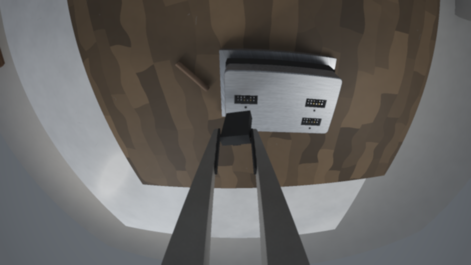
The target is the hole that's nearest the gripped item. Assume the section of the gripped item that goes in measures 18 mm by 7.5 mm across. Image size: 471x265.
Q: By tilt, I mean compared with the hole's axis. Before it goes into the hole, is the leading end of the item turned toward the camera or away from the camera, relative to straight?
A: toward
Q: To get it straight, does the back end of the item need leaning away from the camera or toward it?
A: Toward the camera
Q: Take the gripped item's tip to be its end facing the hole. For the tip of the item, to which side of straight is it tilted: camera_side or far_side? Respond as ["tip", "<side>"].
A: ["tip", "camera_side"]
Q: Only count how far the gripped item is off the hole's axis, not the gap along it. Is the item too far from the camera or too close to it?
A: Too far from the camera, by 6.1 mm.
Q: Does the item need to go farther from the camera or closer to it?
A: Closer to the camera, by 6.1 mm.
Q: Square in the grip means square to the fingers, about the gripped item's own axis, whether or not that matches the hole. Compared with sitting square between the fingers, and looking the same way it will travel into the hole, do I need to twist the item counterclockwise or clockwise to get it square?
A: clockwise
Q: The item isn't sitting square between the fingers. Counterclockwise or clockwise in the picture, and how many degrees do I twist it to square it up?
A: Clockwise, 14°
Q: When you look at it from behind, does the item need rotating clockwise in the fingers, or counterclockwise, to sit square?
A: clockwise
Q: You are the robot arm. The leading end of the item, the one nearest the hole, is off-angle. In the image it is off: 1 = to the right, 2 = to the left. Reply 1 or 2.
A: 1
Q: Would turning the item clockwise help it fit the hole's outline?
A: Yes.
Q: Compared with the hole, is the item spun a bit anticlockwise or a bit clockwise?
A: anticlockwise
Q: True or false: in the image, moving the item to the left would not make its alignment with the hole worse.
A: False
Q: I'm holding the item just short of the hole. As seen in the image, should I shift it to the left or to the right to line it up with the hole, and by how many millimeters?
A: To the right, 4.4 mm
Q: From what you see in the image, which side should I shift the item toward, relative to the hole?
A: The right
